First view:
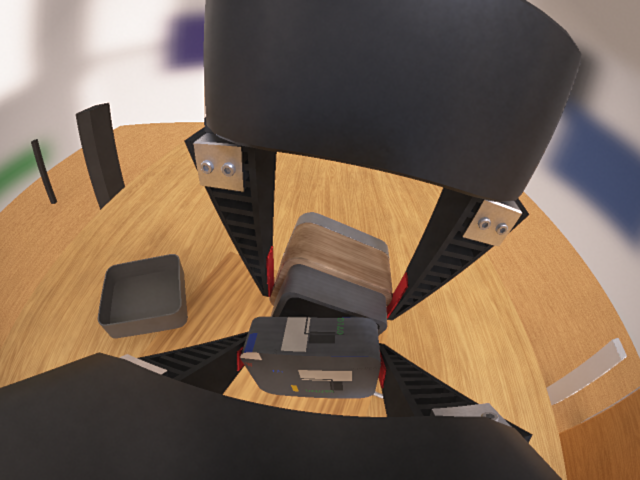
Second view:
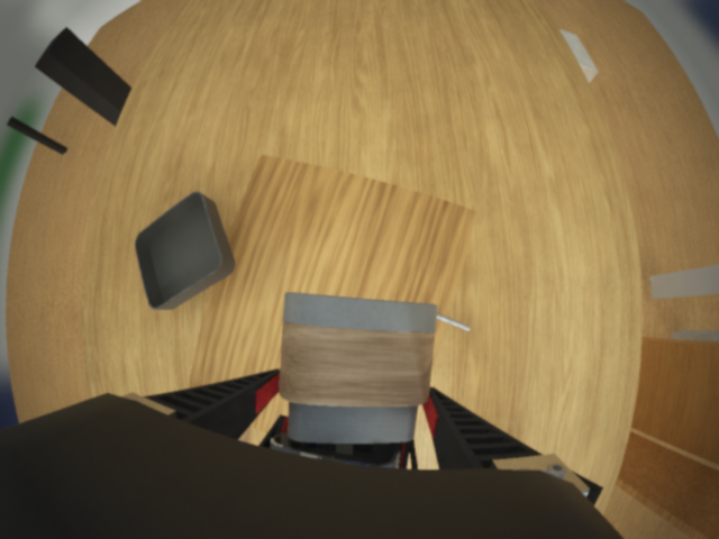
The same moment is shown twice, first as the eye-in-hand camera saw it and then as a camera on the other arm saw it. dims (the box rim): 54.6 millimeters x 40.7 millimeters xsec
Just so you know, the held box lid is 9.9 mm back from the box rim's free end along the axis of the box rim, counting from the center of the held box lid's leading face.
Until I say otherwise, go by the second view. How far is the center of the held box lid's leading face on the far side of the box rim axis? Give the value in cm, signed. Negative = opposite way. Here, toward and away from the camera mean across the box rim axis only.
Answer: 0.13

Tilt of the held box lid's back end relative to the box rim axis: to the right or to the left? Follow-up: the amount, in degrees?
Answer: 1.4° right

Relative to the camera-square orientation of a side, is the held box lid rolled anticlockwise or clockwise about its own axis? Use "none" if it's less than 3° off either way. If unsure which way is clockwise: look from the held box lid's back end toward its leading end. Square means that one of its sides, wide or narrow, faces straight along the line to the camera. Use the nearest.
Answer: Anticlockwise

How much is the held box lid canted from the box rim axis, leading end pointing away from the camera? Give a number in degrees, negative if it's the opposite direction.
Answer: 5.4

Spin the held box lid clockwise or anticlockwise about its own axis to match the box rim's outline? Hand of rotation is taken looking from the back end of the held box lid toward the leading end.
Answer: Clockwise
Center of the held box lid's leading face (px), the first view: [315, 345]
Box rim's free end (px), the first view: [324, 328]
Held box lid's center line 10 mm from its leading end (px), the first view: [314, 362]
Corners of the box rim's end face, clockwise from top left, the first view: [284, 288], [392, 324], [353, 356], [265, 329]
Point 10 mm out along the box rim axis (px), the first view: [322, 345]
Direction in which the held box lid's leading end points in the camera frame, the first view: [0.07, -0.57, 0.82]
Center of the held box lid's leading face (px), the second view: [340, 440]
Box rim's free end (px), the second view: [348, 424]
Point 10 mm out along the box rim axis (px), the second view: [346, 442]
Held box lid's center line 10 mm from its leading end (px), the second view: [339, 458]
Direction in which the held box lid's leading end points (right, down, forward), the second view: [0.05, -0.98, 0.20]
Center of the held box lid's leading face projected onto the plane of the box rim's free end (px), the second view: [341, 422]
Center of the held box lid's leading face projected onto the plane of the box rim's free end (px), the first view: [318, 328]
